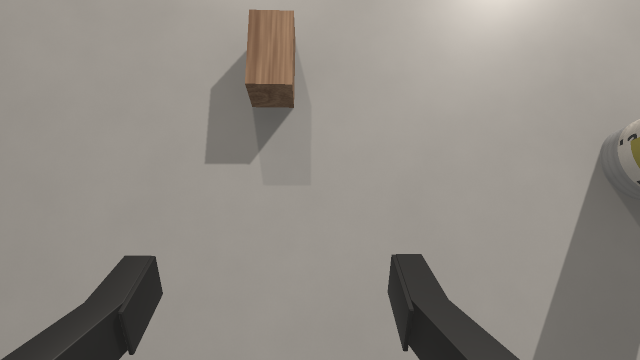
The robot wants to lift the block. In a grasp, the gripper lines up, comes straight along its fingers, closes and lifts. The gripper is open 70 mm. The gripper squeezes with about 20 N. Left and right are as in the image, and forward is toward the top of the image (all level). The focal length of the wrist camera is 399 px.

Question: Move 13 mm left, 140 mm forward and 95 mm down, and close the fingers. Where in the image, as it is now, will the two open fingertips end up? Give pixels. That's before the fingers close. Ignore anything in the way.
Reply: (217, 47) and (329, 48)

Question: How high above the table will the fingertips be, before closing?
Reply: 12 mm

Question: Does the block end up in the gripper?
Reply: Yes.

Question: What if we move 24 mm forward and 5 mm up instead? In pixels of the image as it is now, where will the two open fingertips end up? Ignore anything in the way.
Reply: (162, 192) and (388, 192)

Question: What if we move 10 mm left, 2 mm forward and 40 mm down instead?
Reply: (170, 271) and (344, 270)
